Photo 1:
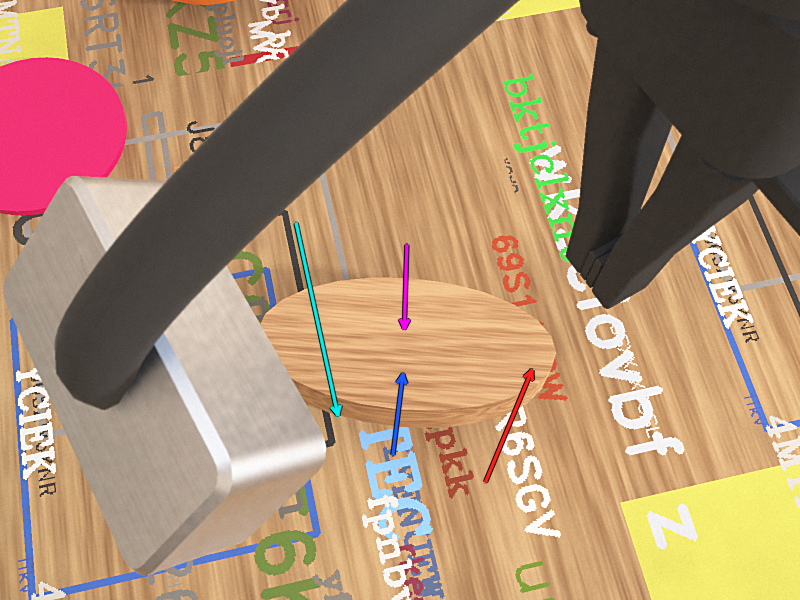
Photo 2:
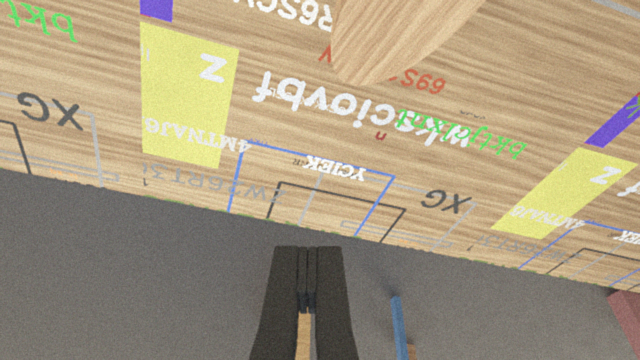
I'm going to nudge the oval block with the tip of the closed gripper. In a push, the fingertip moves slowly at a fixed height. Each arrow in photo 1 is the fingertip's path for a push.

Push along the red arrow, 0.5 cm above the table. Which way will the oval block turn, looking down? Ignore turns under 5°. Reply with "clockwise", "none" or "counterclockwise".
counterclockwise
